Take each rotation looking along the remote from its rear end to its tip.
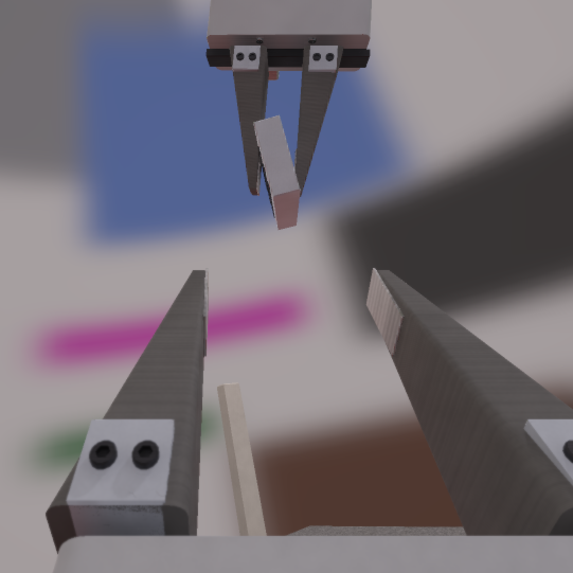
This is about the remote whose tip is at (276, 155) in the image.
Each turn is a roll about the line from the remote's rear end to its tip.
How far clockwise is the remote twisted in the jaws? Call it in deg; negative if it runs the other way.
18.4
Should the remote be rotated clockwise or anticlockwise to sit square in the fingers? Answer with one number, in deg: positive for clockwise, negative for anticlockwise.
-18.4
